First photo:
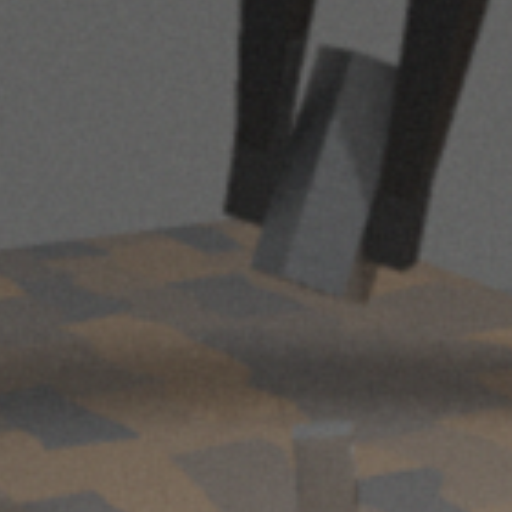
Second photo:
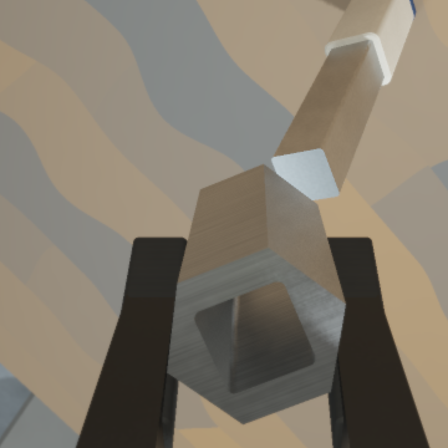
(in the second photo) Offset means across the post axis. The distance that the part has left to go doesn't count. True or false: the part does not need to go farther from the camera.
False
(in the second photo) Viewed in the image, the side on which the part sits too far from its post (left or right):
Left
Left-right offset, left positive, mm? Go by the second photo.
4.8 mm
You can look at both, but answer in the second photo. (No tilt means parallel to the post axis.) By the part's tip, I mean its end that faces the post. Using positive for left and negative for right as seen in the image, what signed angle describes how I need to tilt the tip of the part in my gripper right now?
-8.5°
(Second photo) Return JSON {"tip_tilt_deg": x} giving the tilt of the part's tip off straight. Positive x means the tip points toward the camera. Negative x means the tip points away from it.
{"tip_tilt_deg": -24.4}
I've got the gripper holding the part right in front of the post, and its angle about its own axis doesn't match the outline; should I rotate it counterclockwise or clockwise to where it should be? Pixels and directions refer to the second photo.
Rotate it 3.8° clockwise.
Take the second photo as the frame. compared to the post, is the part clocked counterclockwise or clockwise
counterclockwise
